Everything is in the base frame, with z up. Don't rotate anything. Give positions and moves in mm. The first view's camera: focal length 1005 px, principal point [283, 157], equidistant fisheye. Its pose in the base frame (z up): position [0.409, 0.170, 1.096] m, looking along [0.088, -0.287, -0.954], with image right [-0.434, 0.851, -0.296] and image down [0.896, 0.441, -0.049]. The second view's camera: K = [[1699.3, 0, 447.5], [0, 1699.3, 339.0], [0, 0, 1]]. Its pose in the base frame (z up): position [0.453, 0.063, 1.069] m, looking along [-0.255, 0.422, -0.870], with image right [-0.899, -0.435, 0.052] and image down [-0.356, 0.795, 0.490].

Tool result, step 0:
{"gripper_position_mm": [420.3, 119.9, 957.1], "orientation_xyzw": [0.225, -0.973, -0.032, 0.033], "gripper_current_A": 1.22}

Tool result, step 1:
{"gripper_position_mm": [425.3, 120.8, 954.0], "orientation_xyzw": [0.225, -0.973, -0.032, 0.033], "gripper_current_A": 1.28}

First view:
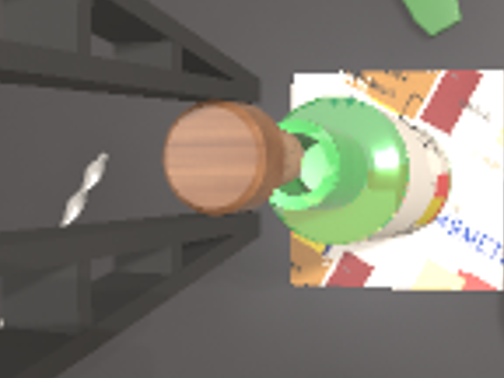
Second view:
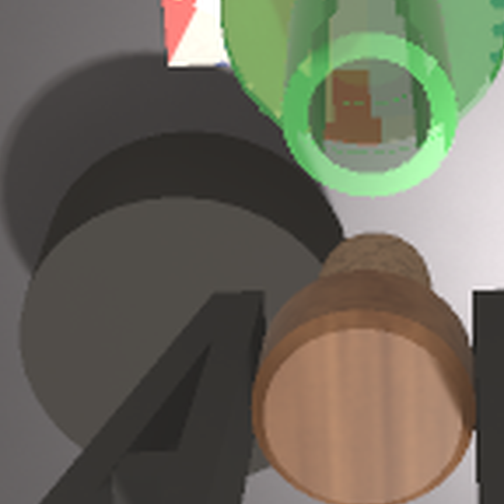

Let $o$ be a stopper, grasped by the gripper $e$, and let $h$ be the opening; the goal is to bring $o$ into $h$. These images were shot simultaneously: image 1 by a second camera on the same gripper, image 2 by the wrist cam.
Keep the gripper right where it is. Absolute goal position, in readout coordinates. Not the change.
[425.3, 120.8, 954.0]
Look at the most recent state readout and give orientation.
[0.225, -0.973, -0.032, 0.033]
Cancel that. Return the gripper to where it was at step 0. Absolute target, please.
[420.3, 119.9, 957.1]
